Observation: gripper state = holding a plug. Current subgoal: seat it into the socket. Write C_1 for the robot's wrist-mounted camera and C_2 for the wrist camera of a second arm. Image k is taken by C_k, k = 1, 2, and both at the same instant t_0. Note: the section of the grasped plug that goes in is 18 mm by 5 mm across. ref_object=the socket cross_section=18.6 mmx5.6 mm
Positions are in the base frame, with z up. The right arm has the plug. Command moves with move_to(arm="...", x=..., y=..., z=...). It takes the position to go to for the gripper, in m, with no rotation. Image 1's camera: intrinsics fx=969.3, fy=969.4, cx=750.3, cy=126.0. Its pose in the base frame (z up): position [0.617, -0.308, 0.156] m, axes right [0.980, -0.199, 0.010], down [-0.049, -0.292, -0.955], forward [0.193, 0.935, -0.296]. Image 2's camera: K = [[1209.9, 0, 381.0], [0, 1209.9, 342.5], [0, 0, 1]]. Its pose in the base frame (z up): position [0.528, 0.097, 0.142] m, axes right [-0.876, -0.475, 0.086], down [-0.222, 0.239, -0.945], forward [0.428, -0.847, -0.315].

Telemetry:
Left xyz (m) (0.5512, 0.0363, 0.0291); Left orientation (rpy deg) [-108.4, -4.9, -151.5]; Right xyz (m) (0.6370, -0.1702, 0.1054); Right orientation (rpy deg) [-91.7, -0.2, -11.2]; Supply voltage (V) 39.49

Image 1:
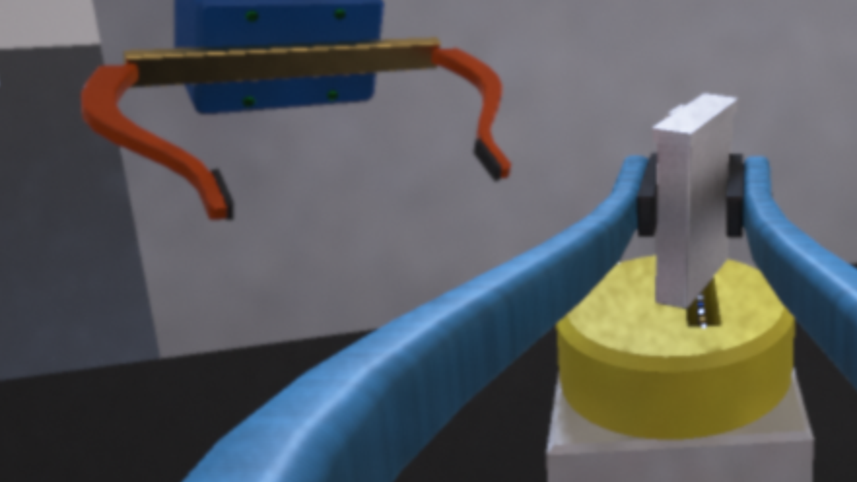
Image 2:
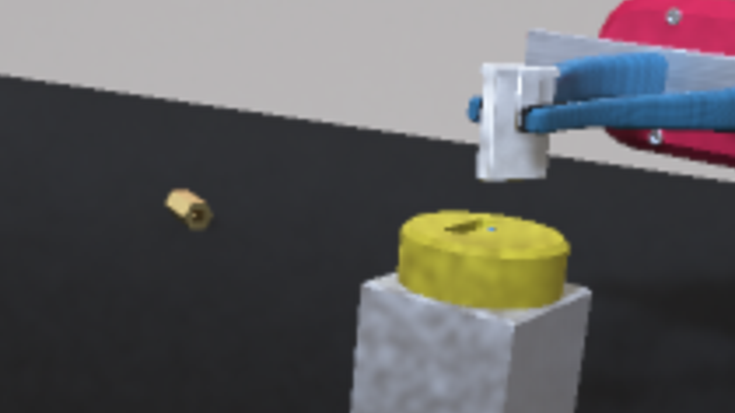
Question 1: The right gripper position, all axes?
(0.6370, -0.1702, 0.1054)
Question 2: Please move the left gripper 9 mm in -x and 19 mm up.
move_to(arm="left", x=0.5422, y=0.0363, z=0.0481)
